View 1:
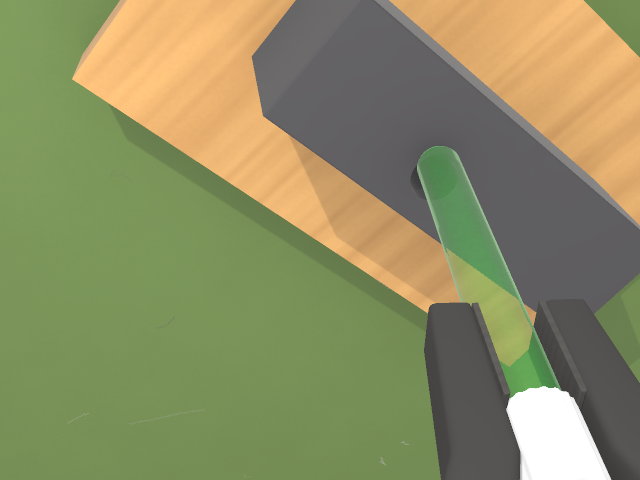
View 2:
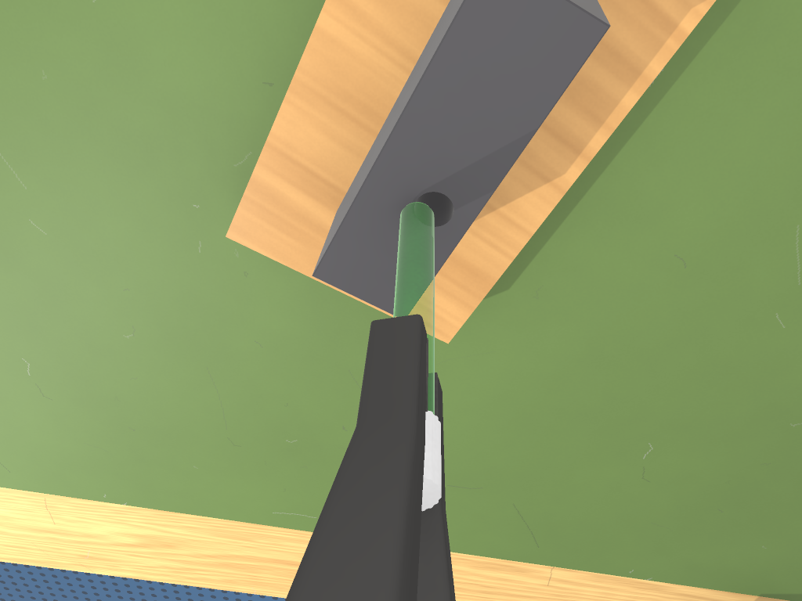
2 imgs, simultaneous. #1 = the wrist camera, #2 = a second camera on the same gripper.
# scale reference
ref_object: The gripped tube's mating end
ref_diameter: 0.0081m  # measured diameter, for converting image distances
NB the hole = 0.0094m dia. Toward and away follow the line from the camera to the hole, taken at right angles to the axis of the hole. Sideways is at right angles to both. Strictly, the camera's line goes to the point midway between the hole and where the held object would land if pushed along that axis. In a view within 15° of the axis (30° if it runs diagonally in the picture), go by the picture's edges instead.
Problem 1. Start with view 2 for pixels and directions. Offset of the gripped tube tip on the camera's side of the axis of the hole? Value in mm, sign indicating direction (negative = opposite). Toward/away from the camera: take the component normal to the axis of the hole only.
-1.4
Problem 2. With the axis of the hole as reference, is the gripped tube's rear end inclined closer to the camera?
no
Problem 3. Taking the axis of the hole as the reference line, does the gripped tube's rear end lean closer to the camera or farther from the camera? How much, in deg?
farther, 3.0 deg
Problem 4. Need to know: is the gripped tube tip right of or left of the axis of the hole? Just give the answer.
left
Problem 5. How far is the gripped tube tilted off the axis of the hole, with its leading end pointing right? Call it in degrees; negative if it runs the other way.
-4.6
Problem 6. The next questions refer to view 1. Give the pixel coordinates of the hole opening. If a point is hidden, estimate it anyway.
[434, 178]
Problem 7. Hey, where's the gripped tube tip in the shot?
[437, 163]
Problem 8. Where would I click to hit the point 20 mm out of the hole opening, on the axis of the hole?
[464, 230]
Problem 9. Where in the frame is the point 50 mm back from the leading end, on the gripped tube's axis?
[506, 342]
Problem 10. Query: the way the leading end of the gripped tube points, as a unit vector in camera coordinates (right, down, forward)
[-0.06, -0.56, 0.83]
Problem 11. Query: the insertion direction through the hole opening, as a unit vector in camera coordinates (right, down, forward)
[-0.13, -0.51, 0.85]
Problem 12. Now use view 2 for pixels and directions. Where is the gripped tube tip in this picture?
[417, 215]
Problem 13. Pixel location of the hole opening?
[433, 209]
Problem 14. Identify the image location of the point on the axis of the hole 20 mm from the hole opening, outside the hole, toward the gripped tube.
[427, 255]
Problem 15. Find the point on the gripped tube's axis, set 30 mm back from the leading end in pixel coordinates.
[414, 296]
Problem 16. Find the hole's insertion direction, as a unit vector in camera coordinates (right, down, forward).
[0.11, -0.59, 0.80]
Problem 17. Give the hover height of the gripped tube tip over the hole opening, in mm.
1.5 mm
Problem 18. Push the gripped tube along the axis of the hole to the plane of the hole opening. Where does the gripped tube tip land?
[417, 212]
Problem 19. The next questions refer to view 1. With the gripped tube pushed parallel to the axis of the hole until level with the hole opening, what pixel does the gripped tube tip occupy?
[435, 159]
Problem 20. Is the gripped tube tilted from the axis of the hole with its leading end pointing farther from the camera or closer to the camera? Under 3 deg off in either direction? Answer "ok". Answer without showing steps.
ok
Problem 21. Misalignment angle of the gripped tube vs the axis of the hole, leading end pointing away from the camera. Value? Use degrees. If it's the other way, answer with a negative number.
-0.6
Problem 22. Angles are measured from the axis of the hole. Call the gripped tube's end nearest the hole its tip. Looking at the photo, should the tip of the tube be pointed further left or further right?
It should be pointed further left.
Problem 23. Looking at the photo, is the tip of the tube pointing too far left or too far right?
It's pointing too far right.
